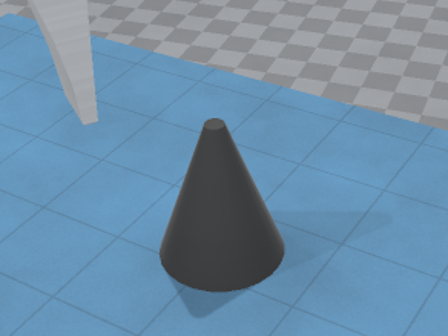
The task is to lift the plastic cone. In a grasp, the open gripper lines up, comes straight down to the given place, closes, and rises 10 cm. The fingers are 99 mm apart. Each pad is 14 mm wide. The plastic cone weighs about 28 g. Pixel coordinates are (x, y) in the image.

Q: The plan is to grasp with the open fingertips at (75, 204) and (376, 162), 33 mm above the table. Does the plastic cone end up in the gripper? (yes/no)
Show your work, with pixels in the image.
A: Way in: clear.
The fingers overlap it by 19 mm from their tips.
Width at the pads: 19 mm
Once gripped, the pads press on it about 20° from head-on.
Weight: about 28 g
Center of mass: (219, 214), 5 mm horizontally from the middle of where it's gripped
The pads can hold that.
Answer: yes
